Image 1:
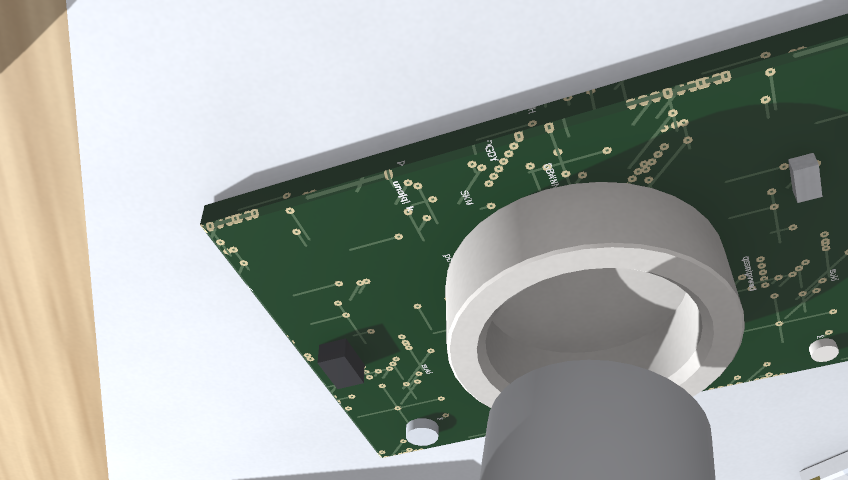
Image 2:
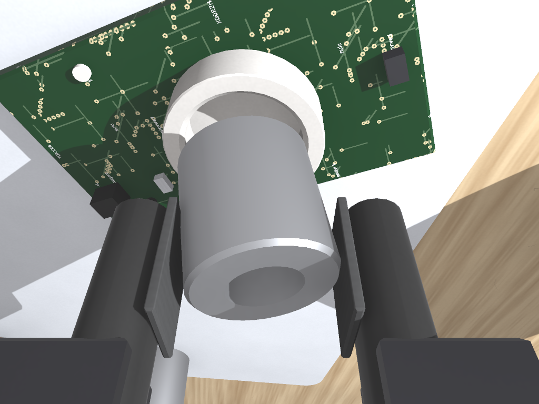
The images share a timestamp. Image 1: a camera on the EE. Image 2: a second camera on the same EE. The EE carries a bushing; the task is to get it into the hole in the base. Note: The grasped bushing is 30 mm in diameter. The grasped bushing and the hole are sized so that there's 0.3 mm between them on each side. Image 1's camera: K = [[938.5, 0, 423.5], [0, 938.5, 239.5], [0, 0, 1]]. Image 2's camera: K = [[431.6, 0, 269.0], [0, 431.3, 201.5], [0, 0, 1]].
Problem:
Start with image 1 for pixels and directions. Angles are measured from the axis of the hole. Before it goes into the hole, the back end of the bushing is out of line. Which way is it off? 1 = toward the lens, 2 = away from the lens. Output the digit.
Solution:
1

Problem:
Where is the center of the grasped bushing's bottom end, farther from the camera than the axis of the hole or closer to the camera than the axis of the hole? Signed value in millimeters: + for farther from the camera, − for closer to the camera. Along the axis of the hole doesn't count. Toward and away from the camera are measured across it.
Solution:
+3.9

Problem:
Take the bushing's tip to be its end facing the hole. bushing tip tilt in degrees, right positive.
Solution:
8
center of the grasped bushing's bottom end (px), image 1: [597, 436]
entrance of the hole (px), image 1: [594, 347]
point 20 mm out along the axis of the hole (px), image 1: [614, 472]
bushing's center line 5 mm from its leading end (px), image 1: [596, 466]
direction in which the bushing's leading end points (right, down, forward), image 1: [0.17, -0.63, 0.76]
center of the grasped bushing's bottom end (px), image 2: [243, 166]
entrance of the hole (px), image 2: [244, 147]
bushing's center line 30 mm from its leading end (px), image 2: [264, 281]
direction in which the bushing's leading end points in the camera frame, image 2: [-0.17, -0.77, 0.61]
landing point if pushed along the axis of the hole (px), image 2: [245, 134]
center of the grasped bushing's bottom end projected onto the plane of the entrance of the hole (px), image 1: [586, 365]

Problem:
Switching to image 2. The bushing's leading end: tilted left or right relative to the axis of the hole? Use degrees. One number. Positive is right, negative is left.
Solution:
-10

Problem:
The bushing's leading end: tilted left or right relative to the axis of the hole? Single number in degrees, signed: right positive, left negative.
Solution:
-10
